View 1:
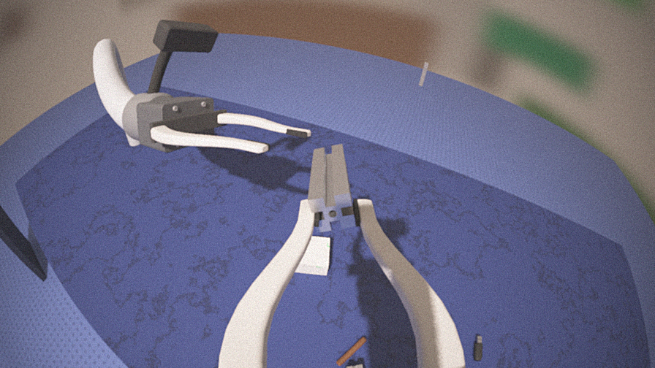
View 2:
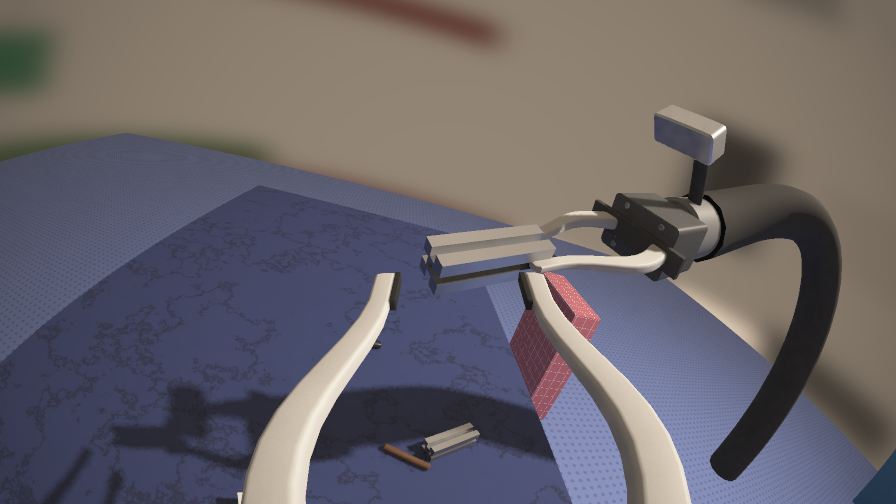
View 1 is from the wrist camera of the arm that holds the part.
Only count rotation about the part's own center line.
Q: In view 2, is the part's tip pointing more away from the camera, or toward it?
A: Toward
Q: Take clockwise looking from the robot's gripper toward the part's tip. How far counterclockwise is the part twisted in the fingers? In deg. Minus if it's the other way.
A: 12
